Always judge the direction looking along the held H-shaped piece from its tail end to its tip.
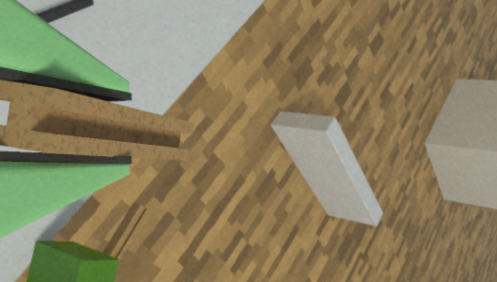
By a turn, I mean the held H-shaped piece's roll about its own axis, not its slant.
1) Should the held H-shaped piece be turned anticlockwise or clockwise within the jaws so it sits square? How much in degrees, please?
anticlockwise, 9°

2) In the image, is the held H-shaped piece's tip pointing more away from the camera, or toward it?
away
